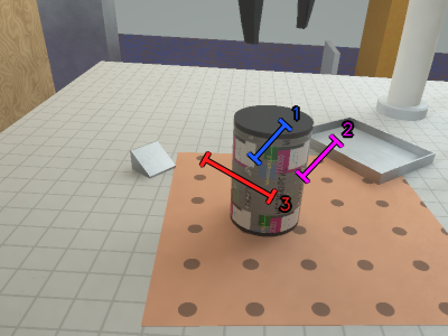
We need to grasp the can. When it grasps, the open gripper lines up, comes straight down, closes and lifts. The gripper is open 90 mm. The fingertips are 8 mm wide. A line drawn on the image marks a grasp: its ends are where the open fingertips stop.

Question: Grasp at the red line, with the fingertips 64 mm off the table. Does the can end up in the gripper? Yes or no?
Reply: No
